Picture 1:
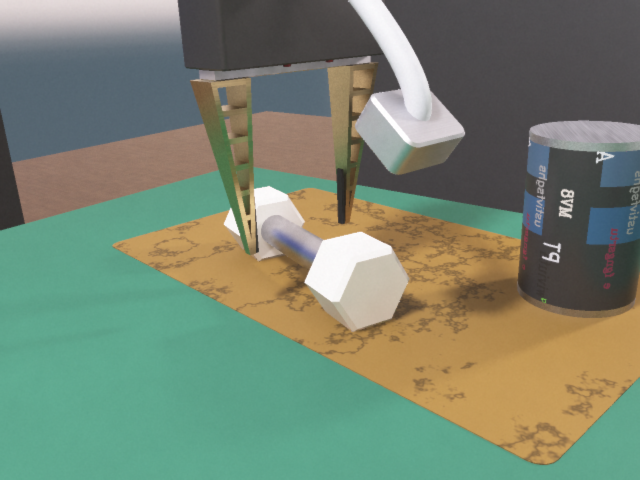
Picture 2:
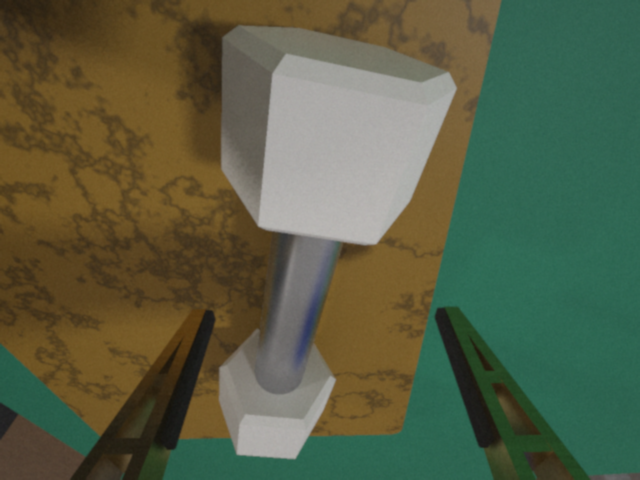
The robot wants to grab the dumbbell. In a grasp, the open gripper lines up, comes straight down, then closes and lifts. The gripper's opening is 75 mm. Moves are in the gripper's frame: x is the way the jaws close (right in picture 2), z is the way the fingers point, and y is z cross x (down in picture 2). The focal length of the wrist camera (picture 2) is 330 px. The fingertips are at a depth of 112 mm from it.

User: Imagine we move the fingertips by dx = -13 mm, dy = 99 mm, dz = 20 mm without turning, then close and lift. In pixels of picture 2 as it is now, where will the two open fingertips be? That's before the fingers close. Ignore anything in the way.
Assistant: [237, 400] and [368, 399]

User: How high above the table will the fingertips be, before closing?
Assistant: 20 mm

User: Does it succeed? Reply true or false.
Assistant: false

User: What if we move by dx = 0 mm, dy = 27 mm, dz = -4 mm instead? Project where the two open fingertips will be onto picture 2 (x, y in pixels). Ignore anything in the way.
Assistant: [227, 368] and [423, 366]

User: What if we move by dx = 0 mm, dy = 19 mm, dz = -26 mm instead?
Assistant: [206, 418] and [446, 417]

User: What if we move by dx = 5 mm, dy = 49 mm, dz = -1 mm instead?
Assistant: [249, 389] and [423, 387]

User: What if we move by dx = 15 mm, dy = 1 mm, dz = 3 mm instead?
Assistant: [259, 307] and [474, 304]
